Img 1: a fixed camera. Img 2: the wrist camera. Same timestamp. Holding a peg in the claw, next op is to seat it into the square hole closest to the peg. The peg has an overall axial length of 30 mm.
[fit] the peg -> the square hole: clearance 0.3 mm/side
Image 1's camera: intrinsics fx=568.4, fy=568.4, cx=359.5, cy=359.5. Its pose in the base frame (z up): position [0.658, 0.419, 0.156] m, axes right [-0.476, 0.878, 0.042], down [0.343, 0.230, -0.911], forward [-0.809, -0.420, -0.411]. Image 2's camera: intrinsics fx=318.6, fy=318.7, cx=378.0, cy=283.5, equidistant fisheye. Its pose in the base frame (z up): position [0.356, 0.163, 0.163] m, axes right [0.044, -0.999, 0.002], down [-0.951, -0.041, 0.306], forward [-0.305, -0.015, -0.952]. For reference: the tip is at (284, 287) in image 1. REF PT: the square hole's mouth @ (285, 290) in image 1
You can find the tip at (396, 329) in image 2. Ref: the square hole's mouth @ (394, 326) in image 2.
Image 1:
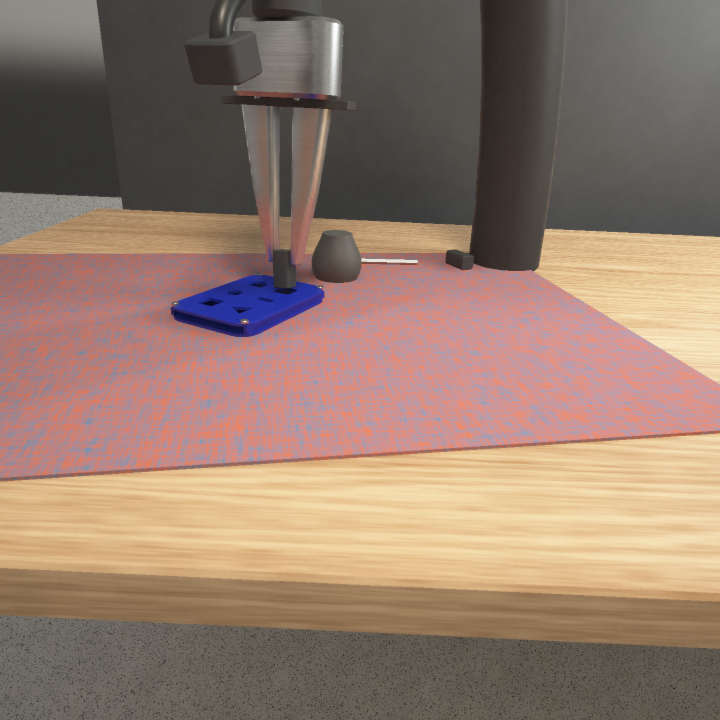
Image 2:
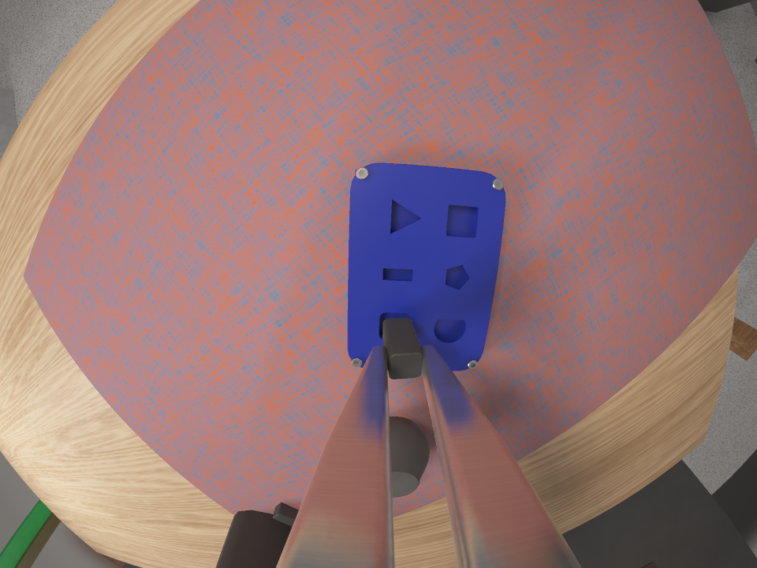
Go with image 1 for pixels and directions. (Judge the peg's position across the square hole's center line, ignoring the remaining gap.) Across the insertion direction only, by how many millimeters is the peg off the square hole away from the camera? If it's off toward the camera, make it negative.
+1 mm
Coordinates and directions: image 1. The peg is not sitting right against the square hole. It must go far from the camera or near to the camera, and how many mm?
Near to the camera, by 1 mm.
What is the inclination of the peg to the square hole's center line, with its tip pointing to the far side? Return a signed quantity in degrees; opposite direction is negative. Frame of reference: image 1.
-8.9
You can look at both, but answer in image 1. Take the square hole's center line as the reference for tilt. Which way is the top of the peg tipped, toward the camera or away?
away
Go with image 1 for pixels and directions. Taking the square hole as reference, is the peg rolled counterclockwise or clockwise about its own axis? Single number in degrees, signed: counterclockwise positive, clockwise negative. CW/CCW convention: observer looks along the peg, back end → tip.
2.5
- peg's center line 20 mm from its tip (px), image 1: (284, 262)
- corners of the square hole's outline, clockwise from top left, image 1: (272, 291), (283, 286), (298, 290), (288, 294)
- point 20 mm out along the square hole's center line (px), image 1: (285, 267)
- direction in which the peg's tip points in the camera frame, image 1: [-0.02, 0.96, 0.27]
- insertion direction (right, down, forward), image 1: [-0.04, 0.91, 0.41]
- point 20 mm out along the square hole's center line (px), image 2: (396, 345)
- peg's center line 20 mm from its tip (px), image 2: (402, 353)
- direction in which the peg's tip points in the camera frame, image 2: [-0.09, -0.43, 0.90]
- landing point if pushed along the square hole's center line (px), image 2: (396, 327)
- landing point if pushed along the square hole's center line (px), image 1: (284, 290)
